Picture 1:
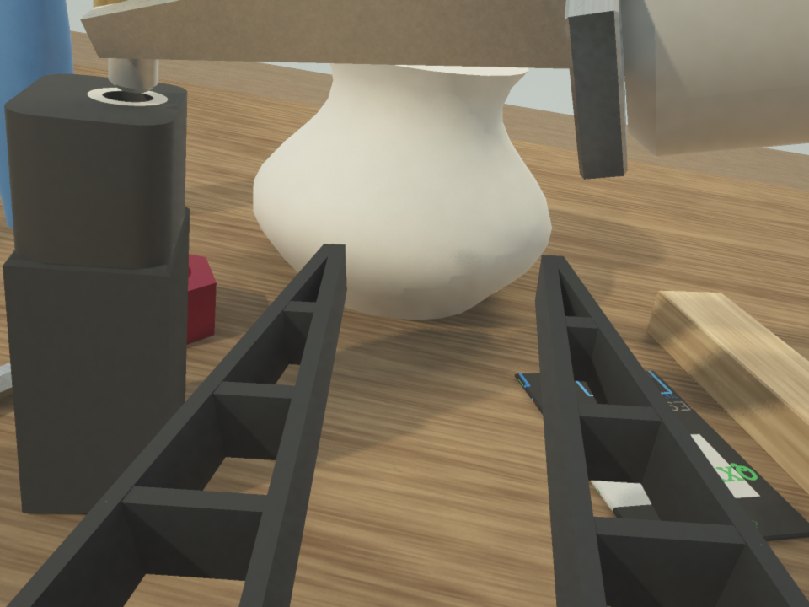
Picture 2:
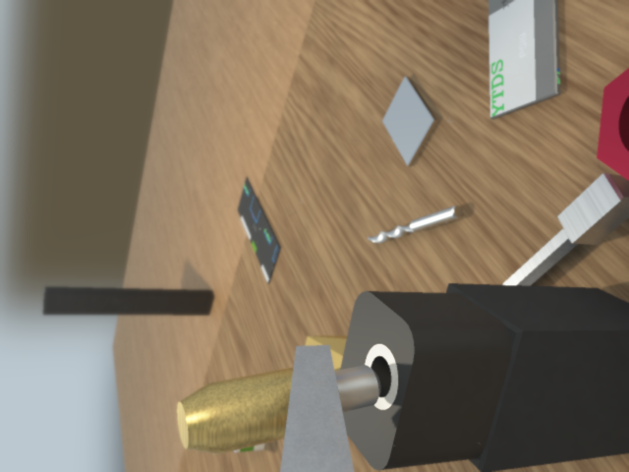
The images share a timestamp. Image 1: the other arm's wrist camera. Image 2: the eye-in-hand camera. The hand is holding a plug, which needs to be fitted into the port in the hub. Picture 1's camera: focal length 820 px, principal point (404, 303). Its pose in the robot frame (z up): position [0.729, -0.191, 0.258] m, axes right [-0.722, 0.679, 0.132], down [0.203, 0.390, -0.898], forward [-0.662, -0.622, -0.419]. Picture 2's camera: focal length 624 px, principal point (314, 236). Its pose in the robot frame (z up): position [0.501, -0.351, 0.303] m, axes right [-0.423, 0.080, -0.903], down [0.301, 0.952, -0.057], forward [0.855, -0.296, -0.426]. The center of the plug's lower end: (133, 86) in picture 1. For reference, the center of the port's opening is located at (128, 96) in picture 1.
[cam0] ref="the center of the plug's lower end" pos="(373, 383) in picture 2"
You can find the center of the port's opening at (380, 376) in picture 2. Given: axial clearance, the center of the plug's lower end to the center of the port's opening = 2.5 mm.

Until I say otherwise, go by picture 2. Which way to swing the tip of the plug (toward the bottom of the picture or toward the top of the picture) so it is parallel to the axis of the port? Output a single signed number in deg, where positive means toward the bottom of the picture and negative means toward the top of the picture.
7.9
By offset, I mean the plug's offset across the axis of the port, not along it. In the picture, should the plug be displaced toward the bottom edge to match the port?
No
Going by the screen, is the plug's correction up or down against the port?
The correction is up on the screen.
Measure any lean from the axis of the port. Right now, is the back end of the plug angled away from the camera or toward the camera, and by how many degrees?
Away from the camera, 2.3 degrees
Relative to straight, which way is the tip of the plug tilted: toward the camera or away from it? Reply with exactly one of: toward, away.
toward
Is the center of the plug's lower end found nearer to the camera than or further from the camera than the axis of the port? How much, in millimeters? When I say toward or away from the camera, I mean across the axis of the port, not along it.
nearer, 0.5 mm
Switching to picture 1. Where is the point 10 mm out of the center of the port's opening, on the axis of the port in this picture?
(127, 49)
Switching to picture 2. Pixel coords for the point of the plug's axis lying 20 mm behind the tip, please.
(302, 399)
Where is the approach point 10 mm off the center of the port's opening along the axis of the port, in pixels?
(346, 378)
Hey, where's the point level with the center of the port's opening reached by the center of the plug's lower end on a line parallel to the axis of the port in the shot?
(382, 383)
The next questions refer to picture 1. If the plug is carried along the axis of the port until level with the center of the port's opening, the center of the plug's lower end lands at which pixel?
(133, 98)
